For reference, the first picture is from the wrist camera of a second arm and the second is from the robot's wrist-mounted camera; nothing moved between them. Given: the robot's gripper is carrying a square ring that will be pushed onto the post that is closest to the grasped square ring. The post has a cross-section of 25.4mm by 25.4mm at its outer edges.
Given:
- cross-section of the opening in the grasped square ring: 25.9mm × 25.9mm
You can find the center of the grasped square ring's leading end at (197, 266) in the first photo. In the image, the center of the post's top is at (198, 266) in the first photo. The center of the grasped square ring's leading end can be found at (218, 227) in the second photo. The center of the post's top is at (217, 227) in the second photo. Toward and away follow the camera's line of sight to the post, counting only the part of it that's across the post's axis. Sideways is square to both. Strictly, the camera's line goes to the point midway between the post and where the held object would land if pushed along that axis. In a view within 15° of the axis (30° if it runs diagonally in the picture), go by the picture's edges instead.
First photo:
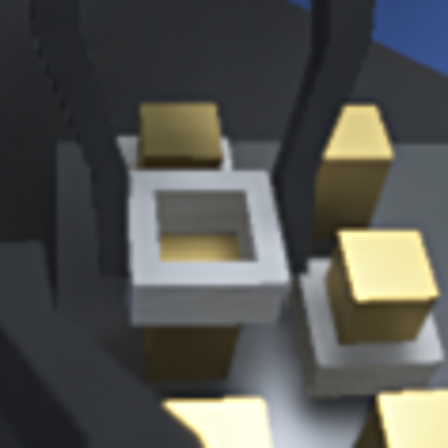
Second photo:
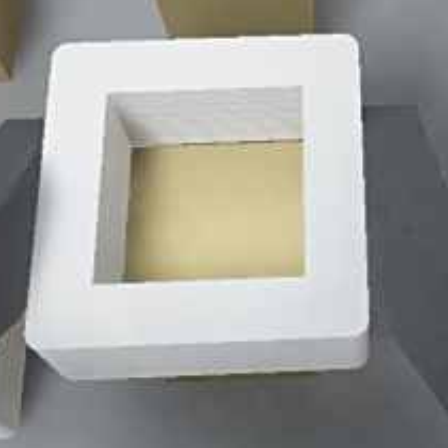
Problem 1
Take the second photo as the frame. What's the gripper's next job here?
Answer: It's lined up and straight, so guide it straight on.
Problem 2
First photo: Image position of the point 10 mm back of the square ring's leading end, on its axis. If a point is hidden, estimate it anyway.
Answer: (201, 243)
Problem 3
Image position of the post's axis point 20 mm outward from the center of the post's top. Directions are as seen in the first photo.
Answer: (206, 219)
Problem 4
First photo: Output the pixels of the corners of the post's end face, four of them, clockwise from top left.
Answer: (151, 233), (236, 232), (247, 301), (157, 302)
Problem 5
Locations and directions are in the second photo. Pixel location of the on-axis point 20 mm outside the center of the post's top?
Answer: (198, 175)
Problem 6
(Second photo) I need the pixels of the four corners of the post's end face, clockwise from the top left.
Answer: (131, 147), (305, 141), (308, 313), (121, 320)
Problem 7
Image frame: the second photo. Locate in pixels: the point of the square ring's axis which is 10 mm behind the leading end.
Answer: (209, 202)
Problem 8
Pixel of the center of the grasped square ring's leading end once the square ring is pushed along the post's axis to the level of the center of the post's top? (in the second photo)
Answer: (218, 227)
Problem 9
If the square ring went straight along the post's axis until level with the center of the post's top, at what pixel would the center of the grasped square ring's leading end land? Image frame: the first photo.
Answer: (197, 266)
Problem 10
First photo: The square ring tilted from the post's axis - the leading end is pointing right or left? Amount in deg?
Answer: 0°
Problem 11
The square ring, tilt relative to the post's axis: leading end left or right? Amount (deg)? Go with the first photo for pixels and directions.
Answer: 0°
